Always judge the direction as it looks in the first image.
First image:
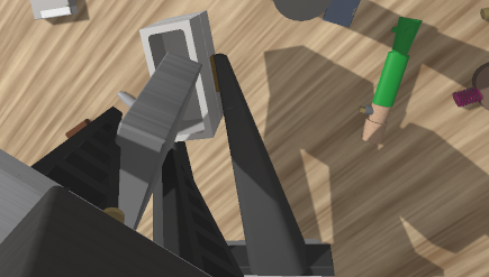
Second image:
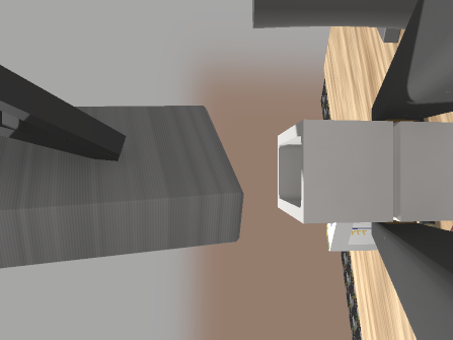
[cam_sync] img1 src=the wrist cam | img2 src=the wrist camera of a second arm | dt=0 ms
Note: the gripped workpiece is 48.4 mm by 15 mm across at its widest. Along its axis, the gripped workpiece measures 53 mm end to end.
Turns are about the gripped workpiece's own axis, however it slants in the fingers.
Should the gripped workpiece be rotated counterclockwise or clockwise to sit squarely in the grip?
Clockwise
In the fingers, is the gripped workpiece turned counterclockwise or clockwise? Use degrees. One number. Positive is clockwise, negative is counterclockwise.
-26
